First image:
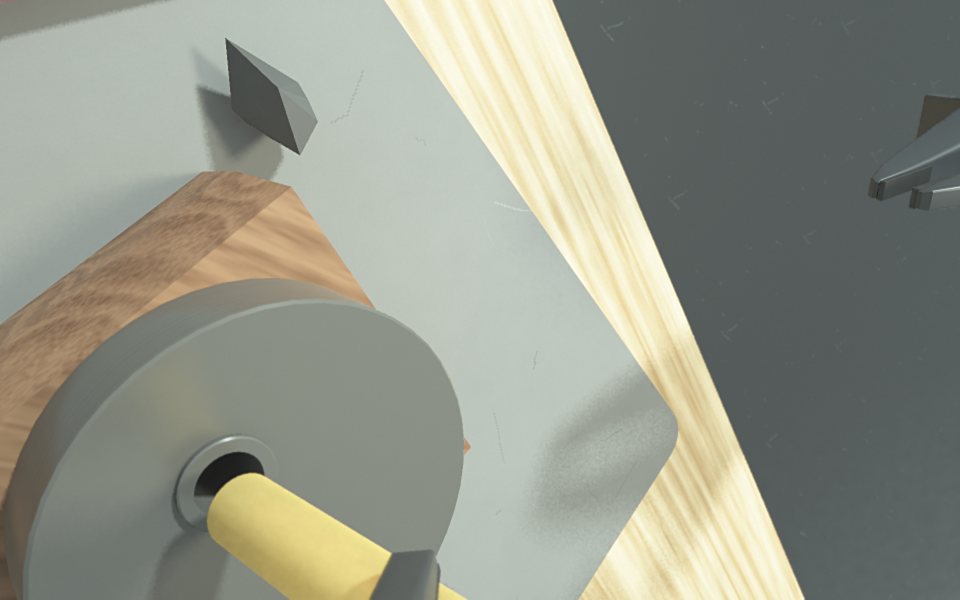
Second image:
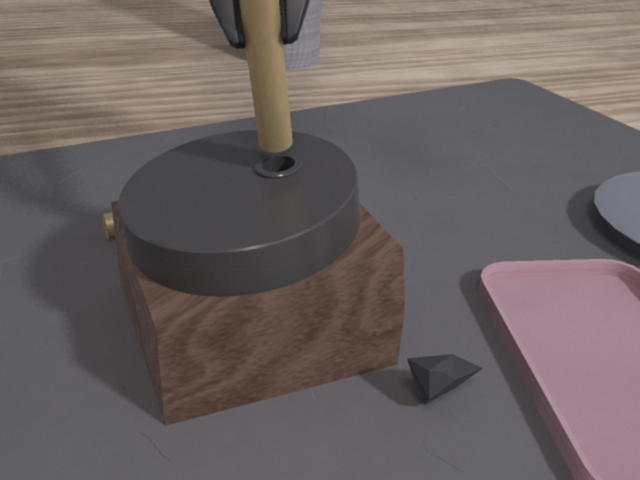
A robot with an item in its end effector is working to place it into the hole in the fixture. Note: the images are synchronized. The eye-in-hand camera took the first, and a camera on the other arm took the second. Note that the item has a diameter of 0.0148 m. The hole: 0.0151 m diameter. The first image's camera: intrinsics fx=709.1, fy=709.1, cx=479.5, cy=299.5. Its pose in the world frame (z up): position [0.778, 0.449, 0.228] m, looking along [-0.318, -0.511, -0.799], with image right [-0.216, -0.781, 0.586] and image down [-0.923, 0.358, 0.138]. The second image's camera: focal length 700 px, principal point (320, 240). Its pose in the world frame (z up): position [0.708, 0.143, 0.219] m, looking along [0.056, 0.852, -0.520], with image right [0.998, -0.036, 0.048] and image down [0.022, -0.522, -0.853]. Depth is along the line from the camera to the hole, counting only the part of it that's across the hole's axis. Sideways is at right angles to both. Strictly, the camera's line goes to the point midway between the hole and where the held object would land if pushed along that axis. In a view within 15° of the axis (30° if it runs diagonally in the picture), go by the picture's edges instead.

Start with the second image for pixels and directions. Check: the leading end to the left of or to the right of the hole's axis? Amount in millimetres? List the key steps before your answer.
Leading end at (275, 142), hole at (278, 163)
Gap along the axis ≈ 9.7 mm
Pushed straight in, it lands at (278, 162)
Its miss has a component of 0.3 px right
Scale that way ≈ 2.24 px/mm
Offset = 0.3 / 2.24 = 0.1 mm
Answer: 0.1 mm right
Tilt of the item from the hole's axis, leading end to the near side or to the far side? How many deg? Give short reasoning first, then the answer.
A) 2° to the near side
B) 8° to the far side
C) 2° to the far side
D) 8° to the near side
Leading end at (275, 142)
50 mm back along its center line: (263, 36)
If it were straight, that would be at (261, 30)
The difference has a component of 5.5 px to the near side
At about 0.8 px/mm, that's 5.5 / 0.8 = 6.9 mm
Its tail end leans asin(6.9 / 50) = 8° that way, so its leading end points to the far side
Answer: B
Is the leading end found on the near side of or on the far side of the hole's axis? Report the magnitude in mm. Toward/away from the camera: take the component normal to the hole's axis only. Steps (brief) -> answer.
The second image: leading end at (275, 142), hole at (278, 163)
The first image: leading end at (242, 509), hole at (230, 485)
Let g be the gap along the axis, d the offset away from the second image's camera, and s the offset to the right in the second image
s ≈ 0.1 mm
In the second image it looks 9.2 mm out along the axis: 0.88 g + 0.47 d = 9.2
In the first image it looks -1.4 mm across the axis (right is positive): -0.97 d + 0.23 s = -1.4
Solving: g = 9.7 mm, d = 1.5 mm
Answer: 1.5 mm to the far side
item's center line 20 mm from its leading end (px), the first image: (300, 549)
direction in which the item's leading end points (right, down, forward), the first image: [-0.74, -0.17, 0.65]
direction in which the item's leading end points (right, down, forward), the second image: [0.06, 0.74, 0.67]
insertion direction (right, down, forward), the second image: [0.08, 0.82, 0.57]
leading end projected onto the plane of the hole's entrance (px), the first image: (223, 488)
